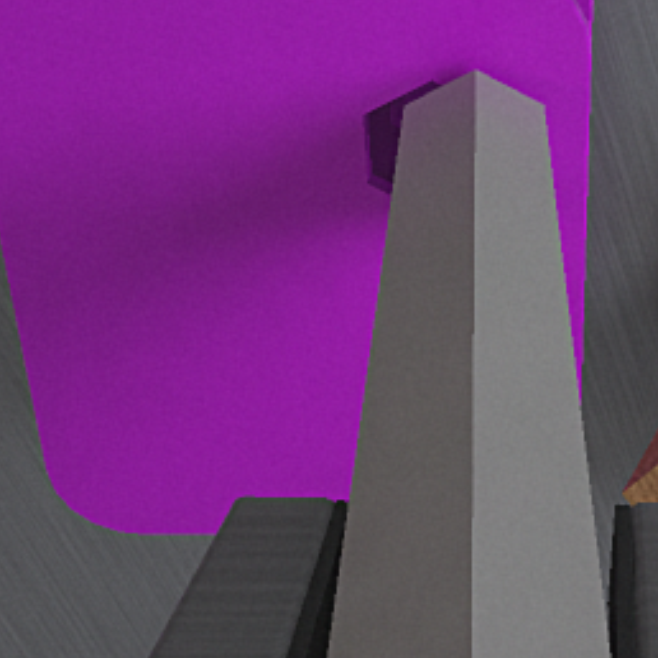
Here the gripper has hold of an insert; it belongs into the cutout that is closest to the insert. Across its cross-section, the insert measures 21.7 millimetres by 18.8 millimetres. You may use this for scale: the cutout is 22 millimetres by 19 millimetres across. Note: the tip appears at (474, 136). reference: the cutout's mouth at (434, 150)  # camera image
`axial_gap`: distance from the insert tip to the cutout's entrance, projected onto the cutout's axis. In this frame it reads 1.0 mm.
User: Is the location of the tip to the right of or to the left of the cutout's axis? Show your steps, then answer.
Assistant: Tip at (474, 136), cutout at (434, 150)
Gap along the axis ≈ 1.0 mm
Pushed straight in, it lands at (475, 132)
Its miss has a component of 35.1 px right
Scale that way ≈ 7.2 px/mm
Offset = 35.1 / 7.2 = 4.9 mm
=> right

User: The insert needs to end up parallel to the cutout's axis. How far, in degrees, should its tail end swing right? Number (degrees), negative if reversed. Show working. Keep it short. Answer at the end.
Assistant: Tip at (474, 136)
50 mm back along its center line: (472, 387)
If it were straight, that would be at (415, 389)
The difference has a component of 54.4 px right
At about 10.45 px/mm, that's 54.4 / 10.45 = 5.2 mm
Its tail end leans asin(5.2 / 50) = 6° that way, so its tip points left
=> -6

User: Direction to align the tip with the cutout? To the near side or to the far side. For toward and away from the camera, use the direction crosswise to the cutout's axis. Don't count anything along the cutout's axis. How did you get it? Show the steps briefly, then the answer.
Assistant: Tip at (474, 136), cutout at (434, 150)
Gap along the axis ≈ 1.0 mm
Pushed straight in, it lands at (475, 132)
Its miss has a component of 27.0 px to the near side
Scale that way ≈ 6.26 px/mm
Offset = 27.0 / 6.26 = 4.3 mm
=> far side

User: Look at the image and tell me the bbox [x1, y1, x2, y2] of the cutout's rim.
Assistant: [363, 84, 502, 213]

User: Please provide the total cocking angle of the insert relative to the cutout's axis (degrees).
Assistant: 6 deg
